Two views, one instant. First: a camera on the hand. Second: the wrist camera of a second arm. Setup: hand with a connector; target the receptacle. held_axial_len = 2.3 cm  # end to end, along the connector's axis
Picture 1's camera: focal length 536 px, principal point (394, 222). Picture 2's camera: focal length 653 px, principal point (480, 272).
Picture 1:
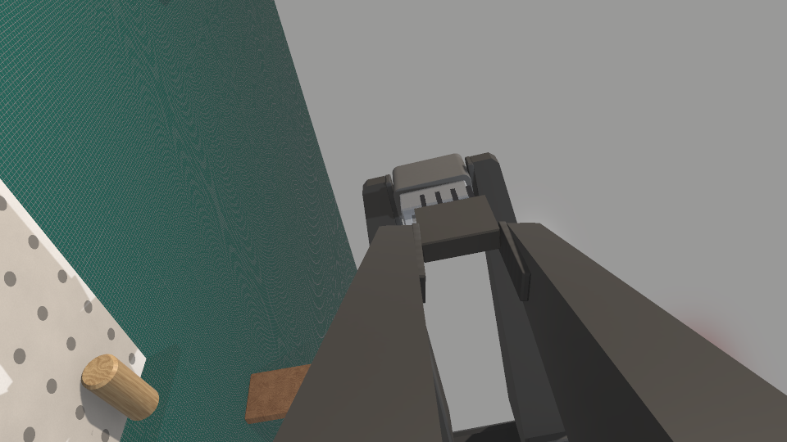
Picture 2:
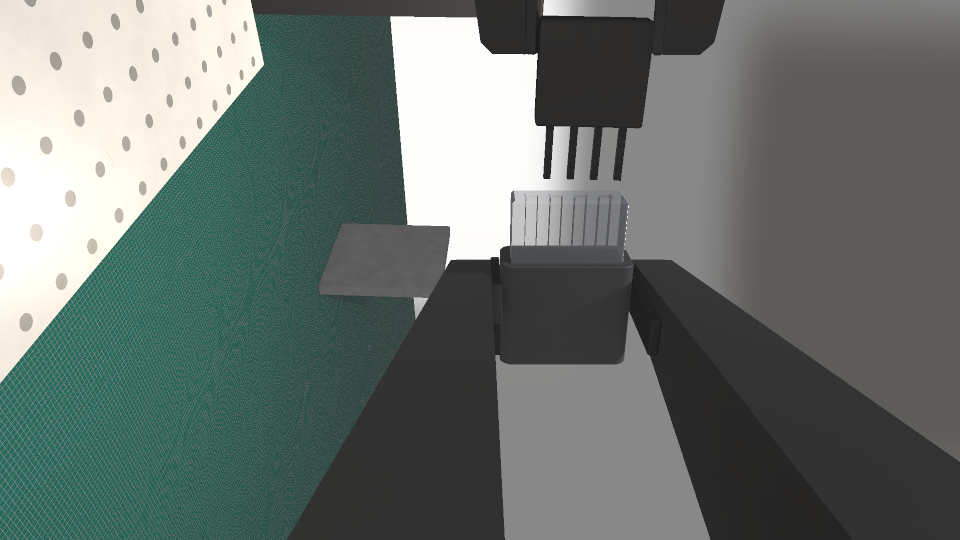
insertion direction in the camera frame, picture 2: [0.00, 0.92, 0.40]
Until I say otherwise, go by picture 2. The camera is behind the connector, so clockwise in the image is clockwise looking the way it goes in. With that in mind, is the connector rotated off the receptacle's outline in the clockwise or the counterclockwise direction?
It's rotated off in the clockwise direction.
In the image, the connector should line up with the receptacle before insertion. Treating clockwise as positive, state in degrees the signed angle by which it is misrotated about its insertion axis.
+2.0°
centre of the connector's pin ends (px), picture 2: (581, 178)
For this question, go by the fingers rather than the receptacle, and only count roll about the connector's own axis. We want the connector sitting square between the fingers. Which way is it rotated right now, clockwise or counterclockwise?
Right now it's rotated counterclockwise, by 9.9°.
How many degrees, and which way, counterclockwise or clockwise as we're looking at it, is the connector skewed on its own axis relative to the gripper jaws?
9.9 degrees counterclockwise
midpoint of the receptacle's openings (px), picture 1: (437, 213)
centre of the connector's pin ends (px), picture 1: (445, 192)
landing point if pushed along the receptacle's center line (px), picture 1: (444, 190)
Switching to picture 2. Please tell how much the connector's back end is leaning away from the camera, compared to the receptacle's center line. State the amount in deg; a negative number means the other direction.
-4.7
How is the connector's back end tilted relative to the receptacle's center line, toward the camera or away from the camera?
toward
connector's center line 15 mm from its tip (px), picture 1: (455, 226)
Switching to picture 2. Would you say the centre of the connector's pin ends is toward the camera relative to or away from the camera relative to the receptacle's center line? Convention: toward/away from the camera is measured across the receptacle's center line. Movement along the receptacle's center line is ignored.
away
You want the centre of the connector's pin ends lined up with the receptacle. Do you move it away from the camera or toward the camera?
toward
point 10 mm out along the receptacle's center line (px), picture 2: (572, 125)
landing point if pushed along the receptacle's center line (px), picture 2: (581, 185)
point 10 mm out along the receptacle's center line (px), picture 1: (442, 233)
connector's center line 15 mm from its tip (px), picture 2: (591, 76)
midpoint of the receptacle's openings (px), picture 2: (568, 195)
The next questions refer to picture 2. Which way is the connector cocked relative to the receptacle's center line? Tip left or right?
left
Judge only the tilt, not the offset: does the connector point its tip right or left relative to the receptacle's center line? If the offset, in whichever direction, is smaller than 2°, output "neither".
neither
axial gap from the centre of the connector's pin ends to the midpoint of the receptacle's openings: 1.0 mm
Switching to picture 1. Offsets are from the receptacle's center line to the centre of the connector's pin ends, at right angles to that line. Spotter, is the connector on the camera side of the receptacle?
Yes
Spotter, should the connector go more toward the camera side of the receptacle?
No
